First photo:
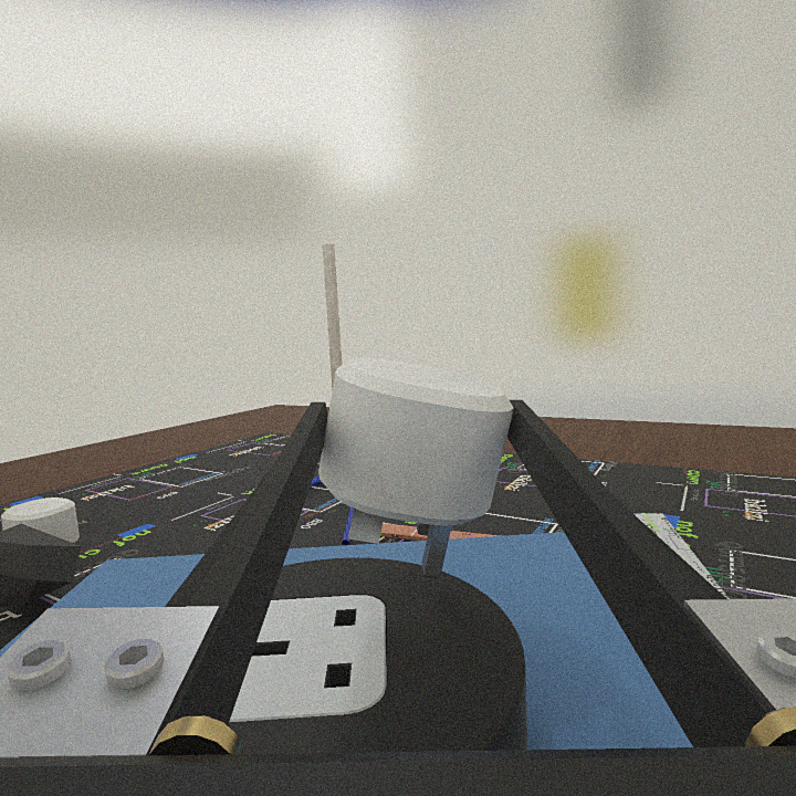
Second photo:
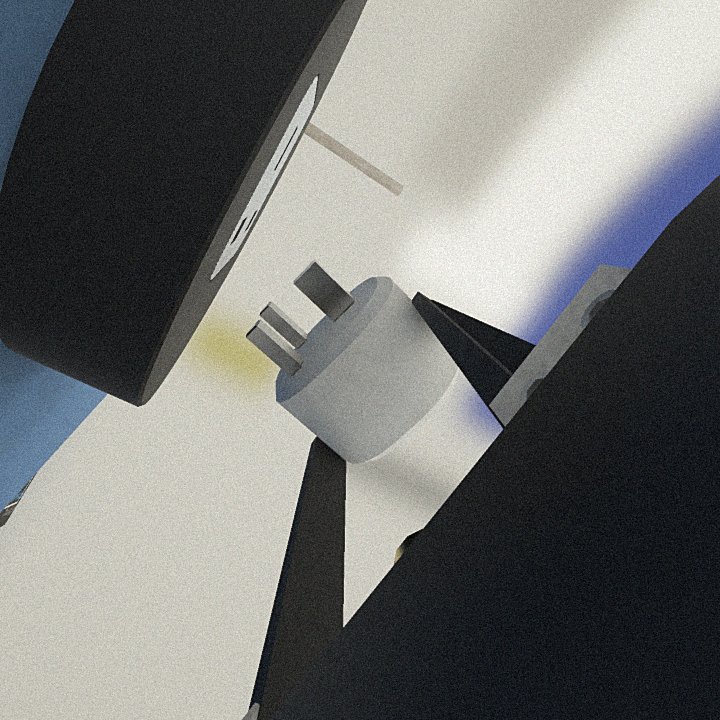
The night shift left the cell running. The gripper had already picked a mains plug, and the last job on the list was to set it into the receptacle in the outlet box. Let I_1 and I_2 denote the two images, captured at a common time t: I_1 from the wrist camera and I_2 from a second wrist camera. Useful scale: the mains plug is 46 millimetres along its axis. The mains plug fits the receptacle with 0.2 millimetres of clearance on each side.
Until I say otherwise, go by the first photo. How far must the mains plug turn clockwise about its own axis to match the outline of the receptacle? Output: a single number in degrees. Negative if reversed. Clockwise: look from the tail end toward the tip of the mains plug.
0
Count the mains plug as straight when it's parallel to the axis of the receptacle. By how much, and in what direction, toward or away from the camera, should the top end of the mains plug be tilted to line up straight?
5° away from the camera
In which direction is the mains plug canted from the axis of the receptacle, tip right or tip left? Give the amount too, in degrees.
left, 13 degrees
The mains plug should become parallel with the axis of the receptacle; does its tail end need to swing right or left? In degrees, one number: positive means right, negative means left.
-13
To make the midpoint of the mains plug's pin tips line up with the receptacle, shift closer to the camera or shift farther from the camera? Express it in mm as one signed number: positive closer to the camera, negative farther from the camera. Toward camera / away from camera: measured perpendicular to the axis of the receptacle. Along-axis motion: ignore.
+17.7
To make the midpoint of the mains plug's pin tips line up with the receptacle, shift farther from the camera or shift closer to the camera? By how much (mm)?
closer, 17.7 mm
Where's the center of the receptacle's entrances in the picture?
(300, 646)
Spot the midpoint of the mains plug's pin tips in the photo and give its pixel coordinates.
(391, 544)
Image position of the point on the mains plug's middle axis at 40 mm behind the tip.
(421, 398)
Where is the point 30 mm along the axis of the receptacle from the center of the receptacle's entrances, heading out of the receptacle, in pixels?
(290, 521)
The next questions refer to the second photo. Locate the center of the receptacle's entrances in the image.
(267, 183)
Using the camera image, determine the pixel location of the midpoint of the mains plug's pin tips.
(283, 290)
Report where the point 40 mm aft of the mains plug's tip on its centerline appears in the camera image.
(389, 390)
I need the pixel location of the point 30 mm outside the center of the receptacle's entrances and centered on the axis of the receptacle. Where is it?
(391, 260)
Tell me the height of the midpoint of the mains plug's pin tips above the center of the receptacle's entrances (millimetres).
14.7 mm
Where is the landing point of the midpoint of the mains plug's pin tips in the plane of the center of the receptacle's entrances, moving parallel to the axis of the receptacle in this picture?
(231, 261)
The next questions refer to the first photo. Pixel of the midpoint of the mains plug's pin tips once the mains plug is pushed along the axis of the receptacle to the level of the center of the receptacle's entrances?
(394, 596)
